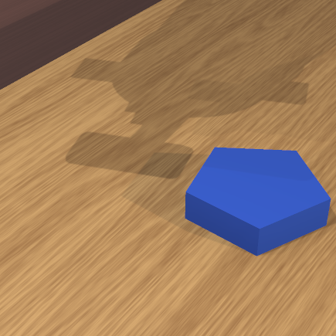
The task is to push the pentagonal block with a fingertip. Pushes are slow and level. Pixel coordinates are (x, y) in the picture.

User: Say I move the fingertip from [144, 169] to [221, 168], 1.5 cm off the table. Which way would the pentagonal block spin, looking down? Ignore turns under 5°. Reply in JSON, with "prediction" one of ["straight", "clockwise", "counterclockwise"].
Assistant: {"prediction": "clockwise"}
